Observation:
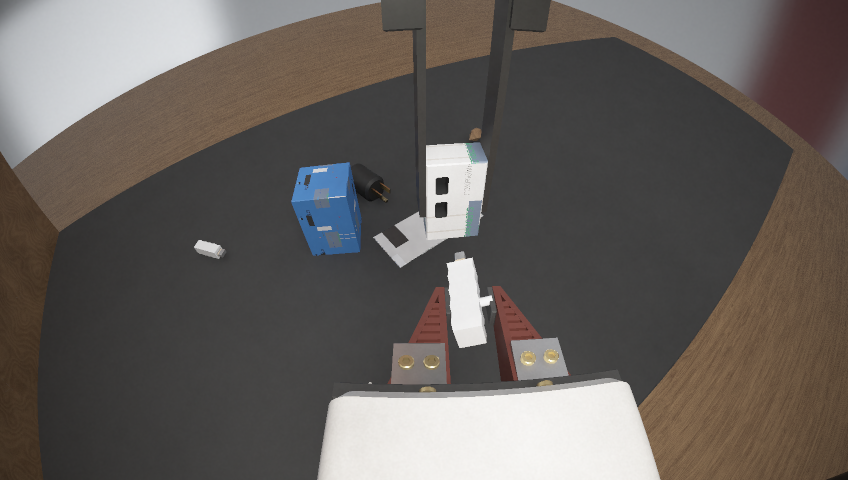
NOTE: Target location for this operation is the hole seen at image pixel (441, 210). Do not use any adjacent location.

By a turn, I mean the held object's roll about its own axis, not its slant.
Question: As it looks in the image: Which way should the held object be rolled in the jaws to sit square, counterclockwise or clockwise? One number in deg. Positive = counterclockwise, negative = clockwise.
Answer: -15.7

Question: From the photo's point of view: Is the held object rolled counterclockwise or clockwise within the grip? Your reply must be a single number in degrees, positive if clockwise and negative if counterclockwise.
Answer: -15.7

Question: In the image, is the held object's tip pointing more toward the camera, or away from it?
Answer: away

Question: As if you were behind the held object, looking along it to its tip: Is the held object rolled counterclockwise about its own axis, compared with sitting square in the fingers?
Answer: yes
